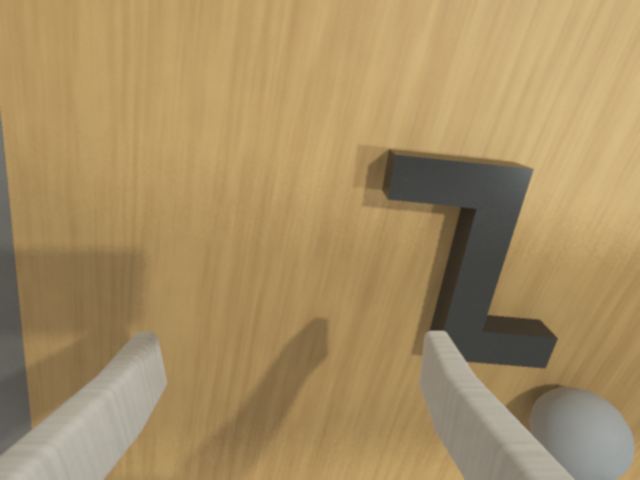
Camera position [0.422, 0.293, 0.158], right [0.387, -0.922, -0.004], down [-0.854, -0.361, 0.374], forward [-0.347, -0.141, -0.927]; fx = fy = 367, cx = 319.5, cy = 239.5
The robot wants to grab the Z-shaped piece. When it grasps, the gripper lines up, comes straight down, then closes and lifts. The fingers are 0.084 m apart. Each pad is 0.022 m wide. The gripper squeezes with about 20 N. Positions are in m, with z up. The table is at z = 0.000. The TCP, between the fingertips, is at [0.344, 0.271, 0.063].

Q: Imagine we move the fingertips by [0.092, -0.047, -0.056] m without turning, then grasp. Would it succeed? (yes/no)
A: no

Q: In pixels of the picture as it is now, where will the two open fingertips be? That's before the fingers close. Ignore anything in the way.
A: [390, 131] and [602, 129]

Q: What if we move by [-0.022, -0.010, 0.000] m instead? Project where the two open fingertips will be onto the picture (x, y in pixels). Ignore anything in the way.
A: [176, 416] and [417, 416]

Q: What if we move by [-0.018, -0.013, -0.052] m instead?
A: [225, 322] and [400, 321]

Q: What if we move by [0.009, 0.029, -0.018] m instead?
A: [106, 281] and [346, 280]

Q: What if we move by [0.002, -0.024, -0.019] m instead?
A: [247, 341] and [468, 340]
